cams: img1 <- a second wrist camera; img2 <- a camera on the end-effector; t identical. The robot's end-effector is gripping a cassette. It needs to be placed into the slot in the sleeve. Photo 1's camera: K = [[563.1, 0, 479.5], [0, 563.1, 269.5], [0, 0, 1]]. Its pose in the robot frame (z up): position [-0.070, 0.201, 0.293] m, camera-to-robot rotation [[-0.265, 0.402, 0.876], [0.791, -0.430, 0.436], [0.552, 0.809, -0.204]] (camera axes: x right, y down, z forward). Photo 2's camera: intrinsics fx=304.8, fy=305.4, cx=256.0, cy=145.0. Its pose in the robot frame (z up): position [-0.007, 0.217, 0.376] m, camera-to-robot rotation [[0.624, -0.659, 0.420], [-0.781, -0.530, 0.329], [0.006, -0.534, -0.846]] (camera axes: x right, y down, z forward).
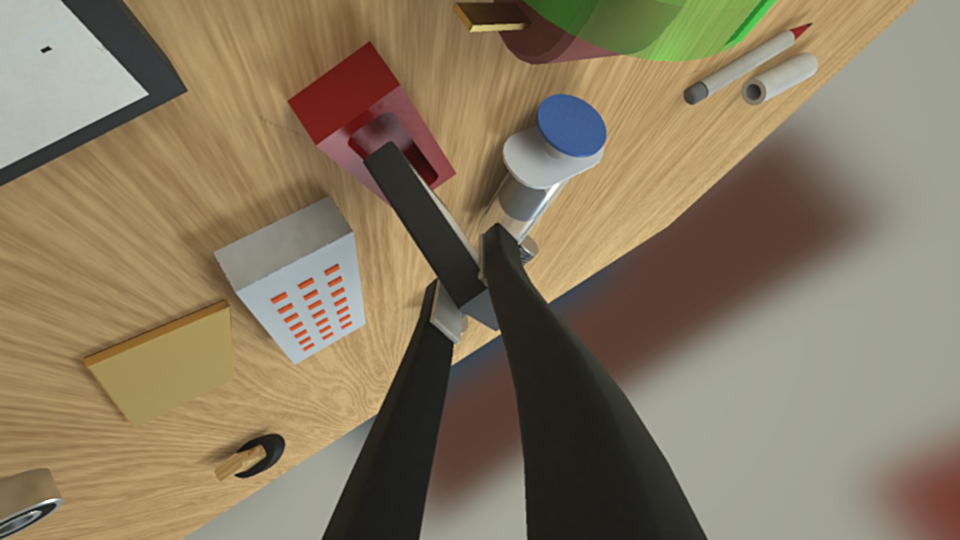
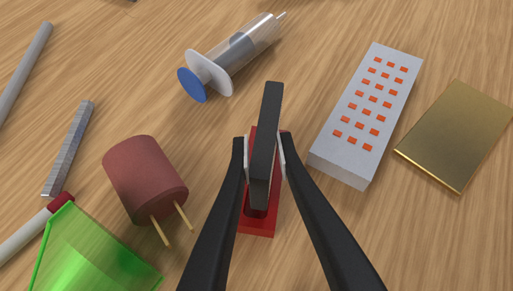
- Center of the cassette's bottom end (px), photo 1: [409, 186]
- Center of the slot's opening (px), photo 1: [400, 162]
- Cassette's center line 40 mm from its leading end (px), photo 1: [492, 310]
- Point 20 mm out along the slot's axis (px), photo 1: [440, 222]
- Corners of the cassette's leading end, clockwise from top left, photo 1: [360, 160], [391, 139], [444, 205], [422, 221]
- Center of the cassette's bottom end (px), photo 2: [265, 166]
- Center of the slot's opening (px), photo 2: [262, 173]
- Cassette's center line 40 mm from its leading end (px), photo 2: [267, 126]
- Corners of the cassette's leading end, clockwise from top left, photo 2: [264, 127], [279, 129], [266, 211], [250, 208]
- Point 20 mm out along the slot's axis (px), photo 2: [263, 154]
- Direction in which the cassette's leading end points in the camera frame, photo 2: [0.01, 0.47, 0.88]
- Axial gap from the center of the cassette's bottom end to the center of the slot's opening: 6.7 mm
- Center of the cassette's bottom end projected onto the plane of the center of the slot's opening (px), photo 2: [265, 172]
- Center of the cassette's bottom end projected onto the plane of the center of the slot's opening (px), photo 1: [395, 166]
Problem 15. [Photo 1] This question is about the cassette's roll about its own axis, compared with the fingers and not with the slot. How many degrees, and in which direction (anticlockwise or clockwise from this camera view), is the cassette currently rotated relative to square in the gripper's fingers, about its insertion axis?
13.8°, clockwise
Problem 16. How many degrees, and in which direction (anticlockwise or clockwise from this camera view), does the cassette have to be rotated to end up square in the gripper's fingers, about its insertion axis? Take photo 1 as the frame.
13.8°, anticlockwise
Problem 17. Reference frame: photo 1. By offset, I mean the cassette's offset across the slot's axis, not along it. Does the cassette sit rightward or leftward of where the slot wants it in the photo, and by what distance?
Leftward, 1.5 mm
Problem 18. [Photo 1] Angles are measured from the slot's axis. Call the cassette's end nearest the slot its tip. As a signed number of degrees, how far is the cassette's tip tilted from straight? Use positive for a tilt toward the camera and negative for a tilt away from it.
-4.4°
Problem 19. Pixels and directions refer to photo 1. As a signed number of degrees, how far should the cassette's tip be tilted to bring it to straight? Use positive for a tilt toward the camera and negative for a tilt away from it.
+4.4°
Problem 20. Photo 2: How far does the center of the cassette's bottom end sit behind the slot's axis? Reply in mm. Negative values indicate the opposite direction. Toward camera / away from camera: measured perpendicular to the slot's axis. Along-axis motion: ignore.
0.4
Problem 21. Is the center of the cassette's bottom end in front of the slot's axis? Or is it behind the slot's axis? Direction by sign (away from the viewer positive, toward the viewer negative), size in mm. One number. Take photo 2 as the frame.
0.4
